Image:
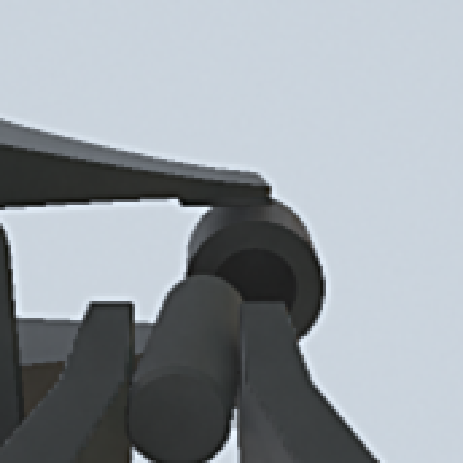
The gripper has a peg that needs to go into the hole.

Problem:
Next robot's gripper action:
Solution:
Tilt the peg's back end 3 degrees right, pivoting on its leading end. Shift the peg 0.0091 m right and 0.0017 m up in the image. Then slide it straight in.
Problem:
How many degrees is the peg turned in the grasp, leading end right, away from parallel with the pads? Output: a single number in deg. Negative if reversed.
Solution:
5
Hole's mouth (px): [254, 290]
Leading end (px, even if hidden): [203, 314]
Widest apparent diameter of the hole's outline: 86 px
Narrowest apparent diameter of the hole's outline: 83 px
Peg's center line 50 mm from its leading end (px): [177, 418]
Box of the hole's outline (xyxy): [211, 248, 297, 330]
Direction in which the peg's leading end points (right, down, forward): [0.08, -0.27, 0.96]
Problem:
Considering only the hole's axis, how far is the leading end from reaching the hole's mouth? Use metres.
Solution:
Hard to tell when looking along the axis: about 0.0060 to 0.0280 m. A side view would help.
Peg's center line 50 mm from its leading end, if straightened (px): [199, 418]
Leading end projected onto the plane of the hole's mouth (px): [203, 298]
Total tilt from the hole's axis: 3 degrees
